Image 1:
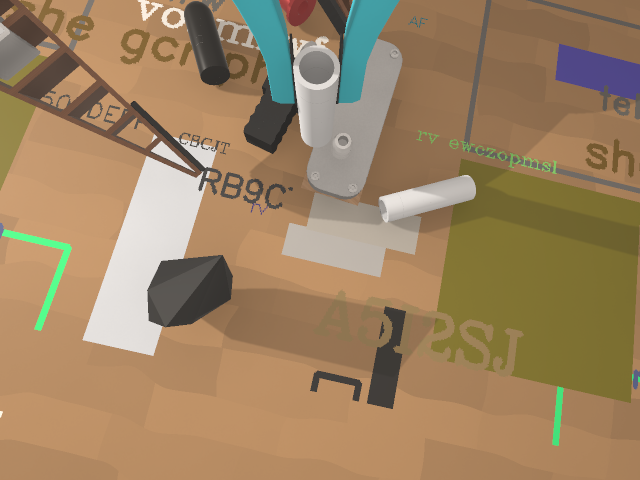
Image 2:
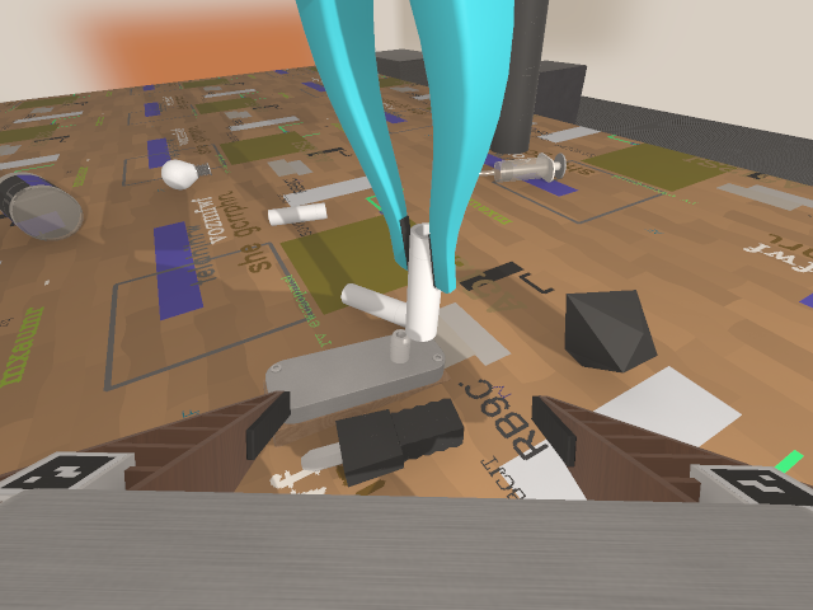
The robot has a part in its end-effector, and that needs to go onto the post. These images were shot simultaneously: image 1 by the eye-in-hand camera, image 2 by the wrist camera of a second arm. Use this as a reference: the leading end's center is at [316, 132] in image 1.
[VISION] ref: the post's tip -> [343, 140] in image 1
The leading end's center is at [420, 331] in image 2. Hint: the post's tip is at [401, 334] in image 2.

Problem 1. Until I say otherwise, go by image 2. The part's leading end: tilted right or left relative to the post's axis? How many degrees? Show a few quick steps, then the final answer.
Leading end at [420, 331]
30 mm back along its center line: [425, 273]
If it were straight, that would be at [427, 272]
The difference has a component of 2.2 px left
At about 2.55 px/mm, that's 2.2 / 2.55 = 0.9 mm
Its back end leans asin(0.9 / 30) = 2° that way, so its leading end points right
So: right, 2 degrees
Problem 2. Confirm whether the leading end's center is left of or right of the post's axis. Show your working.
Leading end at [420, 331], post at [401, 334]
Gap along the axis ≈ 9.9 mm
Pushed straight on, it lands at [418, 348]
Its miss has a component of 19.0 px right
Scale that way ≈ 2.17 px/mm
Offset = 19.0 / 2.17 = 8.8 mm
So: right
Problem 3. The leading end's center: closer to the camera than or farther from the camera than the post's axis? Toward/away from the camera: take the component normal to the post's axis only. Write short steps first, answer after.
Image 2: leading end at [420, 331], post at [401, 334]
Image 1: leading end at [316, 132], post at [343, 140]
Let g be the gap along the axis, d the offset away from image 2's camera, and s the offset to the right in image 2
s ≈ 8.8 mm
In image 2 it looks 1.9 mm out along the axis: 0.77 g + 0.63 d - 0.02 s = 1.9
In image 1 it looks -12.1 mm across the axis (right is positive): 0.85 d - 0.52 s = -12.1
Solving: g = 9.9 mm, d = -8.9 mm
So: closer
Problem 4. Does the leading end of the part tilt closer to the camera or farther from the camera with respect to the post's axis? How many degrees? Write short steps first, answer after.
If it were straight, the part would be seen about 51° from end-on
It's seen about 49° from end-on
Its back end leans 51 - 49 = 2° closer to the camera, so its leading end points farther from the camera
So: farther, 2 degrees
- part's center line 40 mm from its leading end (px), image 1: [316, 82]
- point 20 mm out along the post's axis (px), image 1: [347, 124]
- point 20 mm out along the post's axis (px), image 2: [404, 299]
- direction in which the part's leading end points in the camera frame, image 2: [-0.04, 0.80, 0.60]
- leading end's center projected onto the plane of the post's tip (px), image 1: [316, 140]
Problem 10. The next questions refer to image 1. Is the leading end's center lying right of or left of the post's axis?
left
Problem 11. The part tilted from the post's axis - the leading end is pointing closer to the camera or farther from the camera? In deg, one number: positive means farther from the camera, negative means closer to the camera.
-3
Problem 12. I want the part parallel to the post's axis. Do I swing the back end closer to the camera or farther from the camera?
closer
